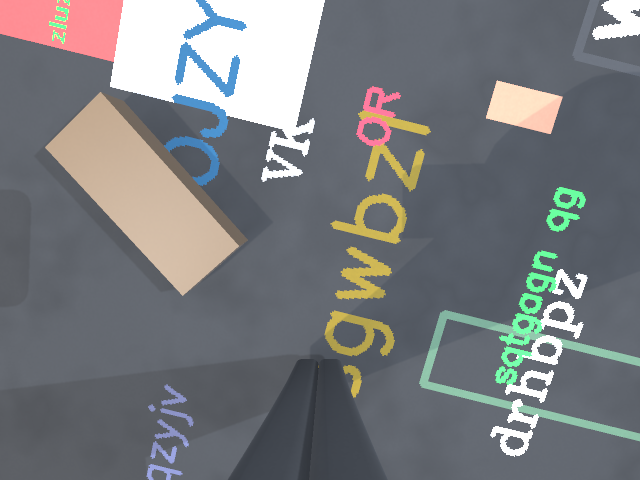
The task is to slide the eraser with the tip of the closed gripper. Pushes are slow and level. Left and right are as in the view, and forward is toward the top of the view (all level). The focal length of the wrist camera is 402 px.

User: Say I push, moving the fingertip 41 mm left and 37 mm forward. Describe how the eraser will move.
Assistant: It slides, and turns clockwise by about 15° (seen from above).

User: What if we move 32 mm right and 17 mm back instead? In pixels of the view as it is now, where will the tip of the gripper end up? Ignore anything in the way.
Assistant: (426, 432)

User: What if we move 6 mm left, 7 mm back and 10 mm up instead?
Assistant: (294, 418)

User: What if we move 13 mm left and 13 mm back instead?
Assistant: (275, 416)
